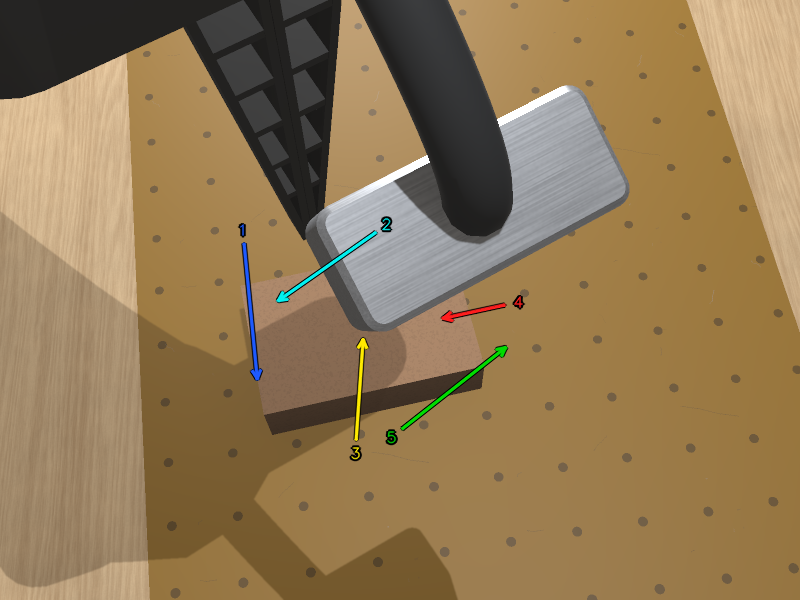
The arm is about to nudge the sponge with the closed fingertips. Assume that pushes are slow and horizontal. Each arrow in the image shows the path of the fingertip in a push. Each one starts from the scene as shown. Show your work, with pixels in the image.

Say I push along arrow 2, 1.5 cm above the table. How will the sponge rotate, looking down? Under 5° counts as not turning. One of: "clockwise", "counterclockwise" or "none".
Center of mass: [361, 337]
Path: [375, 232] to [278, 300]
Looking along the push, its line passes 4.3 cm right of the center of mass.
Pushing on the right turns it counterclockwise.
Answer: counterclockwise

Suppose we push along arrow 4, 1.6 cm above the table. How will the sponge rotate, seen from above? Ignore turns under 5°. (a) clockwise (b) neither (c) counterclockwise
Center of mass: [361, 337]
Path: [504, 305] to [443, 318]
The line of the push goes through the center of mass.
That leaves almost no lever to turn it.
Answer: b
